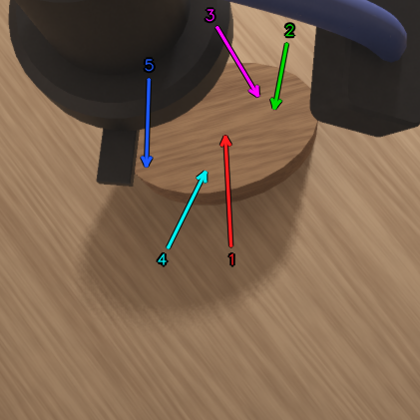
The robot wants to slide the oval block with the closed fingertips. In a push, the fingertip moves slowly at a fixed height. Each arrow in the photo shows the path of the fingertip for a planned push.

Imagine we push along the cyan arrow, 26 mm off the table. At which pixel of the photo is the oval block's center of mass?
(223, 135)

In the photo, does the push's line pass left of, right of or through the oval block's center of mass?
Through it

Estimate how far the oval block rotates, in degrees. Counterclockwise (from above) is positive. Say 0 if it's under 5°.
0
